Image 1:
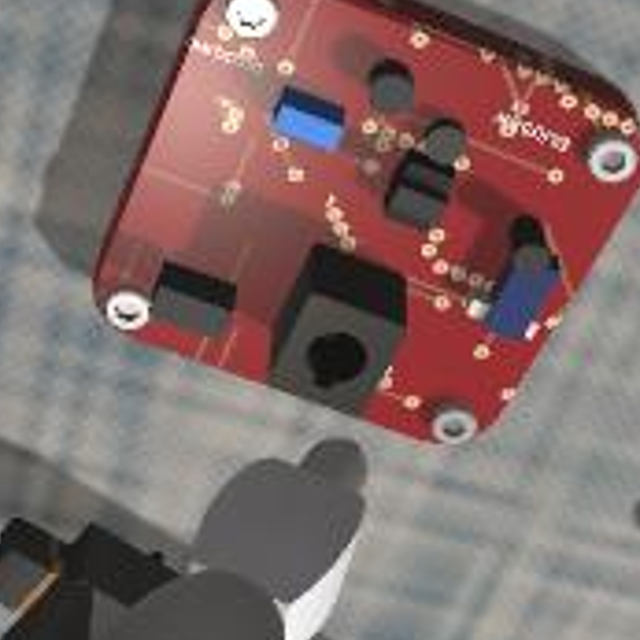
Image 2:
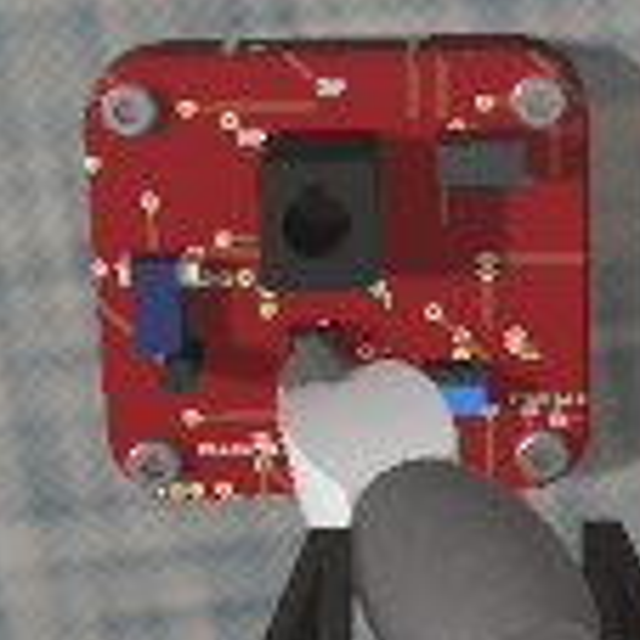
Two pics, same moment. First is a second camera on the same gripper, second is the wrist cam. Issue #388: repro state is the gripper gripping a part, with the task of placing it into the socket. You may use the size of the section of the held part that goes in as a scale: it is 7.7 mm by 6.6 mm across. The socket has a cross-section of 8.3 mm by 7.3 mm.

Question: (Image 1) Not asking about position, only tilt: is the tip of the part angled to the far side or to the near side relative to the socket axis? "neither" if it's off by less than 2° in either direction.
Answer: Far side

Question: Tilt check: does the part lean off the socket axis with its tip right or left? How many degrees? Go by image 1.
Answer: 19° right

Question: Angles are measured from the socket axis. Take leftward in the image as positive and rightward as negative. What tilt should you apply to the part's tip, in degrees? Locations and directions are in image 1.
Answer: 19°

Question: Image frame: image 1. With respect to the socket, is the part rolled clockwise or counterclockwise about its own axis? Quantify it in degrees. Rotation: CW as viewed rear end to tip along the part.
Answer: 10° counterclockwise

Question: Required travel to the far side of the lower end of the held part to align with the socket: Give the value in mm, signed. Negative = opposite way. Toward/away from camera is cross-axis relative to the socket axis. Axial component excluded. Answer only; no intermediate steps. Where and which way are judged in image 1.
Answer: 4.9

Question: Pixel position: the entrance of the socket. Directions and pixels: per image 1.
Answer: [336, 357]

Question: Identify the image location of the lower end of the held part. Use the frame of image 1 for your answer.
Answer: [346, 453]

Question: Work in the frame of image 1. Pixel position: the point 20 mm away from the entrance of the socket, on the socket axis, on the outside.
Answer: [331, 467]

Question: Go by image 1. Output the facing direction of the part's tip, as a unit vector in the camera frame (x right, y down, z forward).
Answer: [0.43, -0.48, 0.76]

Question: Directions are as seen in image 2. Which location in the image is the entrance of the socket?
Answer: [317, 227]

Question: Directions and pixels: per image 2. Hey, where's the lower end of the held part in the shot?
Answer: [305, 366]

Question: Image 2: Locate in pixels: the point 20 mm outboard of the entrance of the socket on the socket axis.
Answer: [302, 300]

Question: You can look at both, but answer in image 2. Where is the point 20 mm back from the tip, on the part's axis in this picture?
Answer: [373, 458]

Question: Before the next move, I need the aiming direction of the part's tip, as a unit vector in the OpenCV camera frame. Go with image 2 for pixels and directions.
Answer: [-0.37, -0.25, 0.89]

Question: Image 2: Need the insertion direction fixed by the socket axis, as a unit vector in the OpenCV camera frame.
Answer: [-0.02, -0.27, 0.96]

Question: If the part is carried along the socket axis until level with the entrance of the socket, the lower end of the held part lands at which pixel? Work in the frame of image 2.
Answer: [322, 272]

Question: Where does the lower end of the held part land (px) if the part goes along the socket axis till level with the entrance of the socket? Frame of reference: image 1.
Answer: [351, 323]

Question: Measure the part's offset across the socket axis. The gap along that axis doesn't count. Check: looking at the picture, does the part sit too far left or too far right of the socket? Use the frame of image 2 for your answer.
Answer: Too far right

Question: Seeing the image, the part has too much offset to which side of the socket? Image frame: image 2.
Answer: The right
